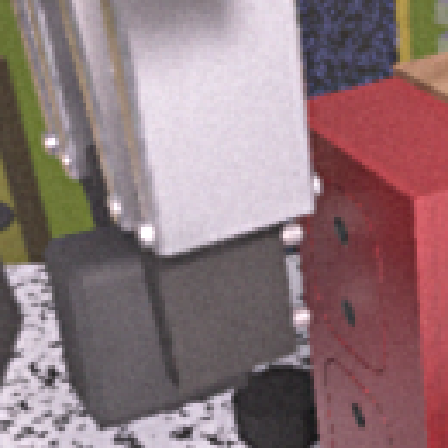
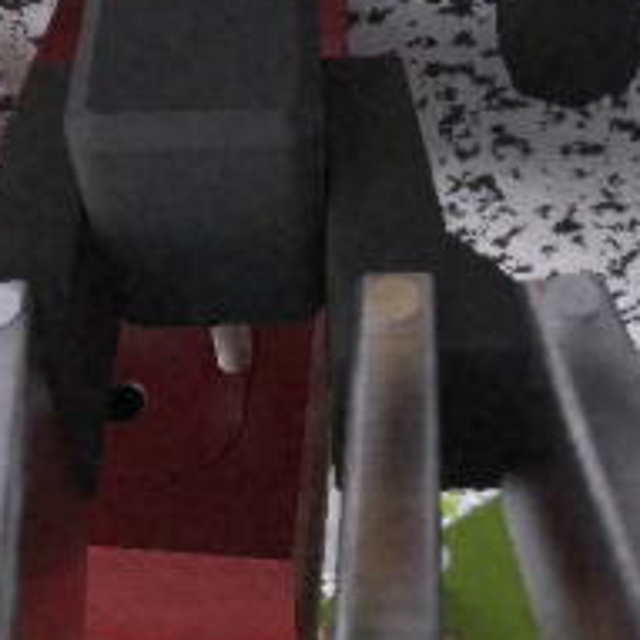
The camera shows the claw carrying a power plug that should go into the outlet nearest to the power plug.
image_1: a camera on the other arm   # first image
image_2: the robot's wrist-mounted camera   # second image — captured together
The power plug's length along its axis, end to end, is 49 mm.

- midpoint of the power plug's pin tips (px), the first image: [303, 274]
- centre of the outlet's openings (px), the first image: [344, 272]
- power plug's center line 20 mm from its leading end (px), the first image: [213, 298]
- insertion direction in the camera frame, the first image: [0.86, -0.30, 0.42]
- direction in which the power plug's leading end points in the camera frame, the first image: [0.85, -0.24, 0.46]
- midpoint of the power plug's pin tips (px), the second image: [236, 295]
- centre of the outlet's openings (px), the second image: [137, 338]
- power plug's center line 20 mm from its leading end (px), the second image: [224, 197]
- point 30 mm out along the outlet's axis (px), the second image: [103, 175]
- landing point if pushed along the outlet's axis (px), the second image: [238, 312]
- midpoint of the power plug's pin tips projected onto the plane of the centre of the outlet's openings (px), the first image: [318, 268]

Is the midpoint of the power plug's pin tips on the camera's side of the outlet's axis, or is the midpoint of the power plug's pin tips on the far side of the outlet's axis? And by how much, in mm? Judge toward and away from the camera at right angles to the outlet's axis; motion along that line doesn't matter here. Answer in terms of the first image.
13 mm to the far side

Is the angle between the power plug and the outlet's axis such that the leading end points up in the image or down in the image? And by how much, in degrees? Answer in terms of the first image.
3° down

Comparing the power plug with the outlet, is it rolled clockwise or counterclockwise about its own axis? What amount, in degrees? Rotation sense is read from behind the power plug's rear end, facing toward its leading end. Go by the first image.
6° counterclockwise

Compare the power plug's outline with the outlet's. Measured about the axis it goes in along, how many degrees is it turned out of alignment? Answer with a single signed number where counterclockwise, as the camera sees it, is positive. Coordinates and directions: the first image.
+6 degrees

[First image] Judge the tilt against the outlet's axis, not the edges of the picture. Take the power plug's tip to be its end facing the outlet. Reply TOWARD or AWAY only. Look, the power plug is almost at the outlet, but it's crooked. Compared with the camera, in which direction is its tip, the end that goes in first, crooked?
AWAY

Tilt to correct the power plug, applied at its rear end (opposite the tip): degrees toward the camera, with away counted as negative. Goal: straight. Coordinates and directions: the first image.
-2°

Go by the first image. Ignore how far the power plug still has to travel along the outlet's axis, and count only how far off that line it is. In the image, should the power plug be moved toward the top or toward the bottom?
Bottom

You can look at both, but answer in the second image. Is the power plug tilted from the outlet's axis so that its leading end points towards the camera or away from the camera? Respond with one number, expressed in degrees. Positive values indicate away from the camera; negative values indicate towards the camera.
4

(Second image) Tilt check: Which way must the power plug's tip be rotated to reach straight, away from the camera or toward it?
The tip must be rotated 4° toward the camera.
